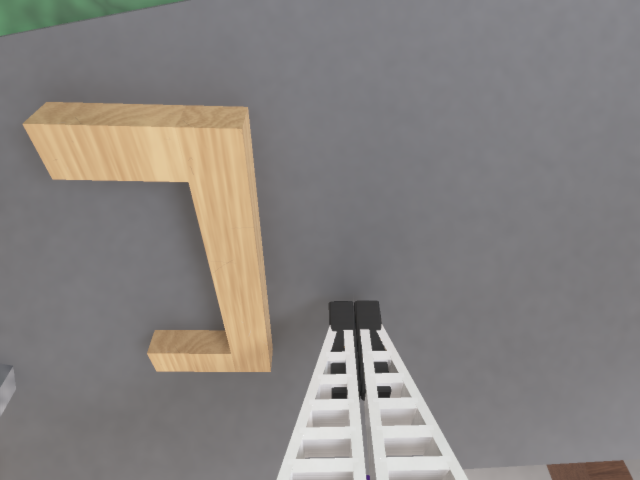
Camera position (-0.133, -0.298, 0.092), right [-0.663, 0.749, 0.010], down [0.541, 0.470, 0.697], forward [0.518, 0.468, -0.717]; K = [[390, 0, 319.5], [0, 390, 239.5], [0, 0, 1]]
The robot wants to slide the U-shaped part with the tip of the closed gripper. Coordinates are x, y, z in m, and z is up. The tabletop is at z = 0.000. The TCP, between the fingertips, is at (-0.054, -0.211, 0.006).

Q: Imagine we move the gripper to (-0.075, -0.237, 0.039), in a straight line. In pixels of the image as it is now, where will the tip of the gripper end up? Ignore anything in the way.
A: (349, 336)

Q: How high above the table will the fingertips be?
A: 0.039 m

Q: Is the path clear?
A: Yes

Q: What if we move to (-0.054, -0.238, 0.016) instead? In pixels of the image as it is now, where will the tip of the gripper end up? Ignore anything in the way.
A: (295, 297)

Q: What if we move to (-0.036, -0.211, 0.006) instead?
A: (319, 327)
